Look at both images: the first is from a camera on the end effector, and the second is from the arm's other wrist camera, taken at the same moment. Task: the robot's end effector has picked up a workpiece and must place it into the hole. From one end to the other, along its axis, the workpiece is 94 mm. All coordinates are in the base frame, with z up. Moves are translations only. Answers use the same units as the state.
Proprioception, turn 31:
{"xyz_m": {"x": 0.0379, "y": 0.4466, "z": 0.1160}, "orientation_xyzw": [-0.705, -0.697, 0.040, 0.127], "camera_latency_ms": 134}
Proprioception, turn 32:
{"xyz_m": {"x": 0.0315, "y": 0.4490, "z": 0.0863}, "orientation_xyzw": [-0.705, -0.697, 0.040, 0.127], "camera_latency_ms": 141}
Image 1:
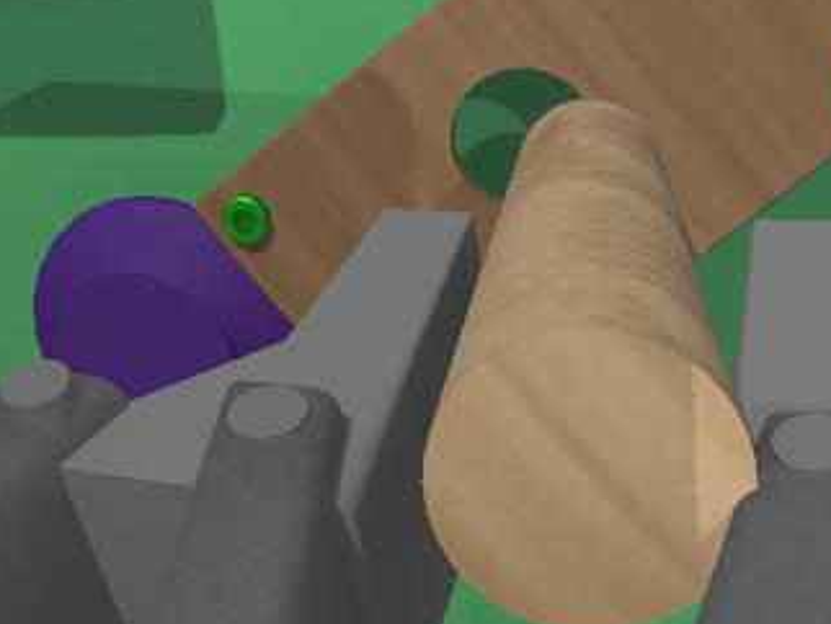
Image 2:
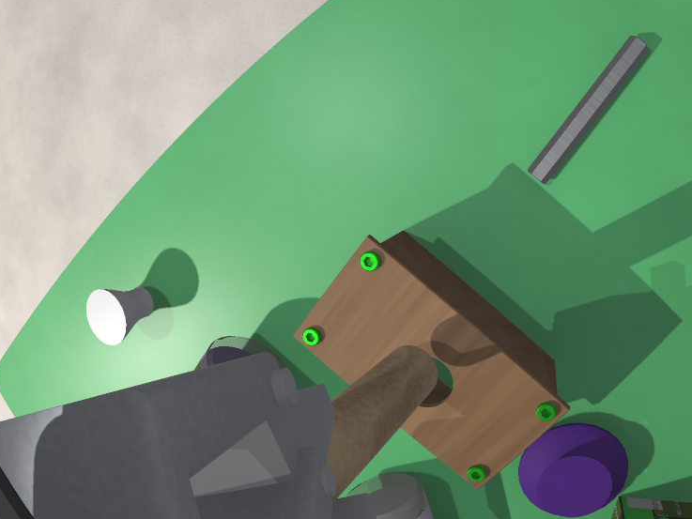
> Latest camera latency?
141 ms
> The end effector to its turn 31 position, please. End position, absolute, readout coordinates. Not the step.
{"x": 0.0379, "y": 0.4466, "z": 0.1160}
